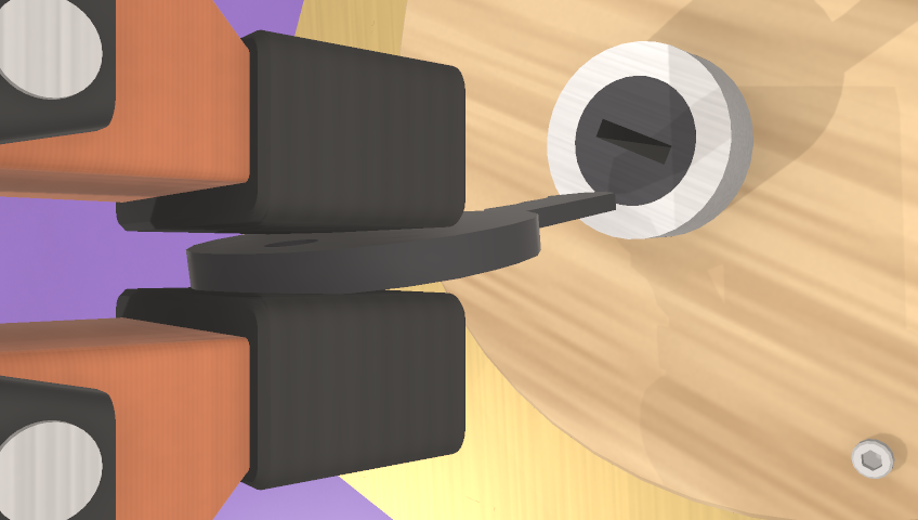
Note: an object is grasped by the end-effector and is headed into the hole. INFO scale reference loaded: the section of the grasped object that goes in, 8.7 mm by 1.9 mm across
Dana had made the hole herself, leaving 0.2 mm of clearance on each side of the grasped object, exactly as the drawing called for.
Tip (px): (592,200)
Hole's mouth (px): (633,141)
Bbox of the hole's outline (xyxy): [596, 118, 671, 164]
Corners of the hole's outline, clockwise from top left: (602,118), (671,145), (664,164), (596,136)
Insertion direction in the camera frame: [0.58, -0.06, 0.82]
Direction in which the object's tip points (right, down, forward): [0.59, -0.15, 0.79]
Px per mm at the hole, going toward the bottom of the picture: 8.9
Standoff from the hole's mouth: 0.0021 m
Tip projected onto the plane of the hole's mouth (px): (600,200)
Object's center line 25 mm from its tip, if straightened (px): (470,199)
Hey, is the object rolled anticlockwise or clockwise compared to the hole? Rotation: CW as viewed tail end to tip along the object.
Anticlockwise
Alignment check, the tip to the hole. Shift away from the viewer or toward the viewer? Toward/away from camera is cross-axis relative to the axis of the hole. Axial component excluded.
Toward
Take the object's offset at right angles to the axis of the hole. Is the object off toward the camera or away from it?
away
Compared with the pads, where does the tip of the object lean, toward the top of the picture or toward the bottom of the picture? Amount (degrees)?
8.9 deg up
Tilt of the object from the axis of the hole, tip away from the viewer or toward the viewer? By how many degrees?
1.0 deg toward
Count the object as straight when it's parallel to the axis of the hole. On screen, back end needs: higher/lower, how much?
Higher, 5.8°
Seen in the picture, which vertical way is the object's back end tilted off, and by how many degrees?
Down, 5.8°
